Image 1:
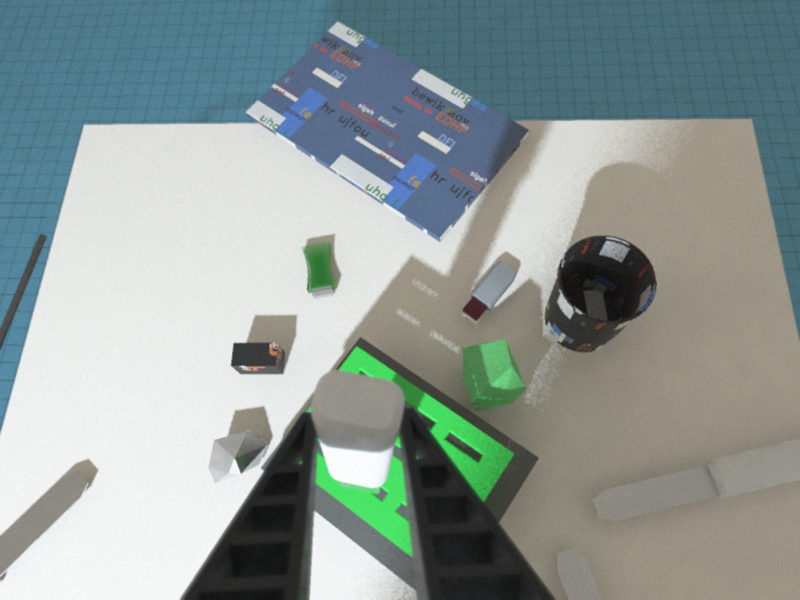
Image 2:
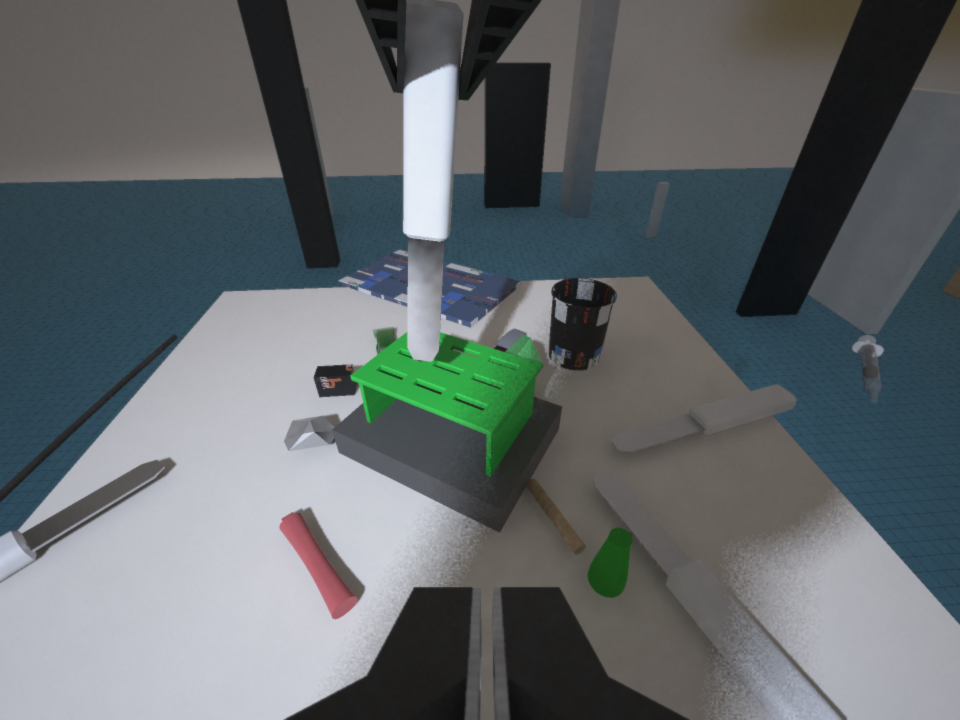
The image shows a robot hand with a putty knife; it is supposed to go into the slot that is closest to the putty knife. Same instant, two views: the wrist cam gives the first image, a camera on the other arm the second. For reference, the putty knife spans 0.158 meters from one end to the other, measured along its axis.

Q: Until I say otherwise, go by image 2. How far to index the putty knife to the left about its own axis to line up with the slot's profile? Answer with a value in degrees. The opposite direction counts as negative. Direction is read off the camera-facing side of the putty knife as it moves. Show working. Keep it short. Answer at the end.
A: Across its leading end, its midline runs from [413, 358] to [431, 361]
Matched to the slot, that would run from [415, 357] to [430, 363]
So it's rolled about 24° to the right
Answer: 24
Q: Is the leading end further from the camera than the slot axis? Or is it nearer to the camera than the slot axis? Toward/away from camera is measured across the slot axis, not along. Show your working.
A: Leading end at [422, 360], slot at [428, 386]
Gap along the axis ≈ 23.3 mm
Pushed straight in, it lands at [426, 391]
Its miss has a component of 4.8 px nearer to the camera
Scale that way ≈ 1.05 px/mm
Offset = 4.8 / 1.05 = 4.6 mm
Answer: nearer
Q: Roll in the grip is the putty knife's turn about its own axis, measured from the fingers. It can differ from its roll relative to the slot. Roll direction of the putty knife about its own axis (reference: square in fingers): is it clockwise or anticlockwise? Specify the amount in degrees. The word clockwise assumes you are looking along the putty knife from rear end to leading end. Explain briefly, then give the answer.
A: Across its leading end, its midline runs from [413, 358] to [431, 361]
Square in the fingers, that would run from [413, 360] to [432, 360]
So it's rolled about 14° clockwise
Answer: clockwise, 14°
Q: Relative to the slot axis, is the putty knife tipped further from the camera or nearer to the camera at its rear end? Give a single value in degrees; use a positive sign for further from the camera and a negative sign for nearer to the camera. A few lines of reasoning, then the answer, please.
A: If it were straight, the putty knife would be seen about 54° from end-on
It's seen about 57° from end-on
Its rear end leans 57 - 54 = 3° further from the camera, so its leading end points nearer to the camera
Answer: 3
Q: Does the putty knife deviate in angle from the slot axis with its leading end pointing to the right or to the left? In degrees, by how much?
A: left, 6°
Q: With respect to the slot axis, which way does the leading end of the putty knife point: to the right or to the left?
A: left
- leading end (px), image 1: [360, 489]
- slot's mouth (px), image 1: [368, 484]
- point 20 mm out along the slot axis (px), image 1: [364, 480]
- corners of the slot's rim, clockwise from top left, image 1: [355, 467], [388, 492], [382, 500], [349, 475]
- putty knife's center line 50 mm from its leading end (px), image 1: [359, 473]
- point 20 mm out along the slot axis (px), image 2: [425, 359]
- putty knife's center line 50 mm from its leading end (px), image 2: [425, 277]
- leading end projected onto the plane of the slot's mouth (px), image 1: [365, 493]
